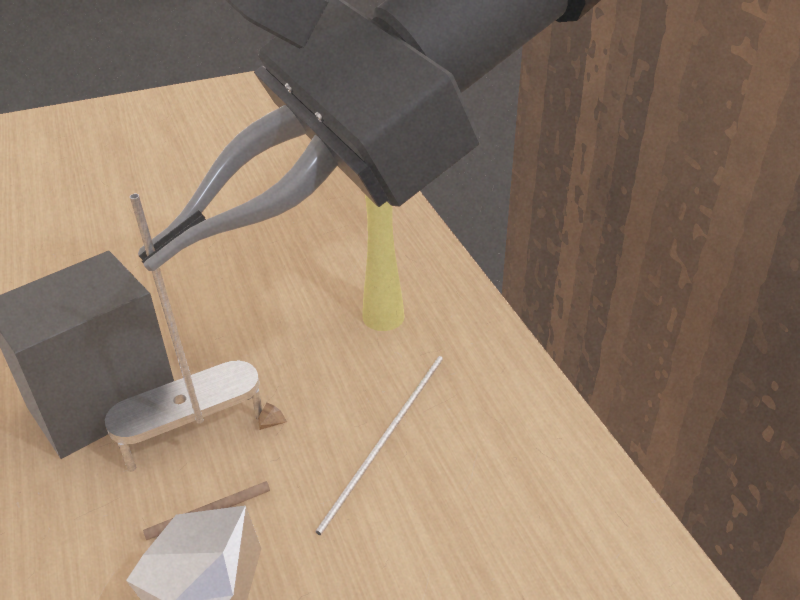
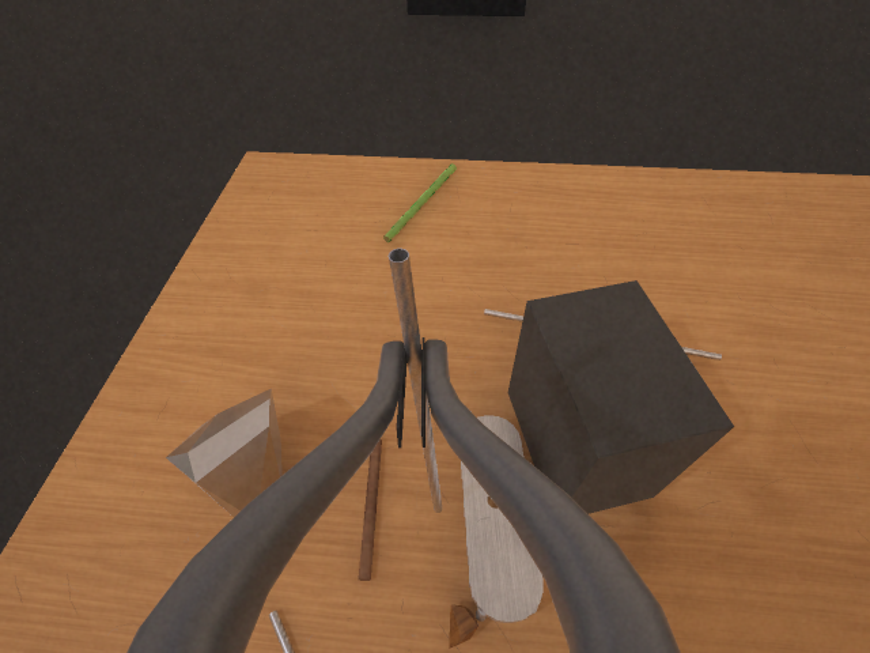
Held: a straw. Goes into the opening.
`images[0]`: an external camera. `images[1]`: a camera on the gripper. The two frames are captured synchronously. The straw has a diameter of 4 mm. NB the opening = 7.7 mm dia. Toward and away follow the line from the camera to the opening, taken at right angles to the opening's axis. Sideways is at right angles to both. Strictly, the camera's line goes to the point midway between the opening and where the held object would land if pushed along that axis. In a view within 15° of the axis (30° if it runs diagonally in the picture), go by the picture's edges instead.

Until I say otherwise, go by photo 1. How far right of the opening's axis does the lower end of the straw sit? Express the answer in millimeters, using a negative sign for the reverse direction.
7.7
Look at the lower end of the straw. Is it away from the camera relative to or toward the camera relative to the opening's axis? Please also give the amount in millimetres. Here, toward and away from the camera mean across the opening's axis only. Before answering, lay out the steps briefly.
Photo 1: tip at [199, 420], opening at [179, 399]
Photo 2: tip at [438, 508], opening at [495, 499]
Let g be the gap along the axis, d the offset away from photo 1's camera, and s the offset to the right in photo 1
s ≈ 7.7 mm
In photo 1 it looks -14.6 mm out along the axis: 0.72 g + 0.7 d - 0.01 s = -14.6
In photo 2 it looks -23.4 mm across the axis (right is positive): 0.97 d + 0.23 s = -23.4
Solving: g = 5.1 mm, d = -25.9 mm
Answer: toward, 25.9 mm
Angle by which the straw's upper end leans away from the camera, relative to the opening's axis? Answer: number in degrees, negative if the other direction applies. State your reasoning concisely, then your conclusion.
If it were straight, the straw would be seen about 44° from end-on
It's seen about 42° from end-on
Its upper end leans 44 - 42 = 2° toward the camera, so its tip points away from the camera
Answer: -2
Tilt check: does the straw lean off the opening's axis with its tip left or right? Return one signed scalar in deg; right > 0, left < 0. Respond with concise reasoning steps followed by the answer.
Tip at [199, 420]
50 mm back along its center line: [181, 358]
If it were straight, that would be at [183, 355]
The difference has a component of 2.3 px left
At about 1.99 px/mm, that's 2.3 / 1.99 = 1.2 mm
Its upper end leans asin(1.2 / 50) = 1° that way, so its tip points right
Answer: 1
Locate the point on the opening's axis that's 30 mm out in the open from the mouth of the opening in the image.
[169, 362]
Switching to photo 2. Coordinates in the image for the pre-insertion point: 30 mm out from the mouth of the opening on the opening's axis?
[501, 477]
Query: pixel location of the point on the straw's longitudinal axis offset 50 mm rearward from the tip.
[431, 464]
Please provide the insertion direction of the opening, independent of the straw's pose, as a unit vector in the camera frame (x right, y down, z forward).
[0.02, 0.60, 0.80]
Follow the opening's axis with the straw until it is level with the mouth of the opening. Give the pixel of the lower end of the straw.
[438, 511]
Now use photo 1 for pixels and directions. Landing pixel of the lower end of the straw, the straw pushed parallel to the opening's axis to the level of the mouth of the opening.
[201, 426]
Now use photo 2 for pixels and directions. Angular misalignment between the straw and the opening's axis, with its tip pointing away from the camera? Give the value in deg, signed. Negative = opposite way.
-1
